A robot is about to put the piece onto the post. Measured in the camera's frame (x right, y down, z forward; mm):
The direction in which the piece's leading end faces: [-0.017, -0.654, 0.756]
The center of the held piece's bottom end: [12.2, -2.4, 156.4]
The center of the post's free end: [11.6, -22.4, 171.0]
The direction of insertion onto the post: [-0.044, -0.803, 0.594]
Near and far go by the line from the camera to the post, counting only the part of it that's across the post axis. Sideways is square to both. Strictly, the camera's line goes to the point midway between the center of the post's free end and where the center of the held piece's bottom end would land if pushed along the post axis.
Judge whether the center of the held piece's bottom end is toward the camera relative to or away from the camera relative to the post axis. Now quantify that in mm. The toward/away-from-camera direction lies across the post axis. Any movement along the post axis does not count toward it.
0 mm
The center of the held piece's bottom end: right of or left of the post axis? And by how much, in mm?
left, 1 mm
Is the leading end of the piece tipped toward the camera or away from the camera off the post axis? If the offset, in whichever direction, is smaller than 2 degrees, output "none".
away
